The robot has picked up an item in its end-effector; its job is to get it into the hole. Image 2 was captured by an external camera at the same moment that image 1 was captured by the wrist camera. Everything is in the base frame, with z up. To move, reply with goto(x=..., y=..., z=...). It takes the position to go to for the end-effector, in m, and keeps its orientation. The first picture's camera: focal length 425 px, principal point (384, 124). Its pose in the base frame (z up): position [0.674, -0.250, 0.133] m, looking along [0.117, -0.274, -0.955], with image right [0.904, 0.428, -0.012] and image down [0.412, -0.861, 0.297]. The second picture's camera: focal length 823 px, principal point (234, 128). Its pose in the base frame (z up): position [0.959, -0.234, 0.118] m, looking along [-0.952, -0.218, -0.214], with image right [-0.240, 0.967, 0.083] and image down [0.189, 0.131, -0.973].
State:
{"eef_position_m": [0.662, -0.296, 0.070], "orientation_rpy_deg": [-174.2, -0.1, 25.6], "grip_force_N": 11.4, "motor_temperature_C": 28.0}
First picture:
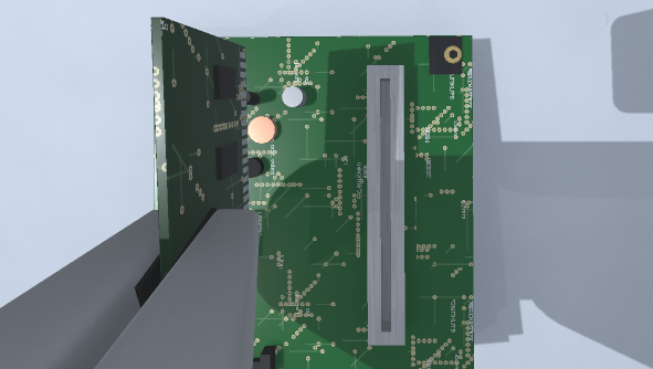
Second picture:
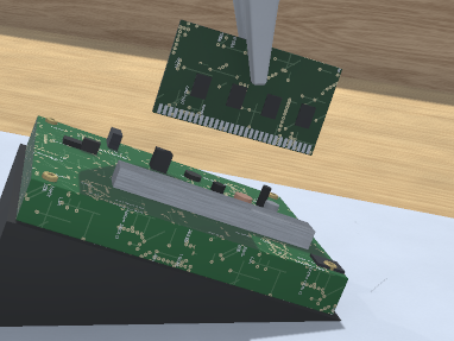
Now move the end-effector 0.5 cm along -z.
goto(x=0.662, y=-0.296, z=0.065)
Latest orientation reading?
[-174.2, -0.1, 25.6]
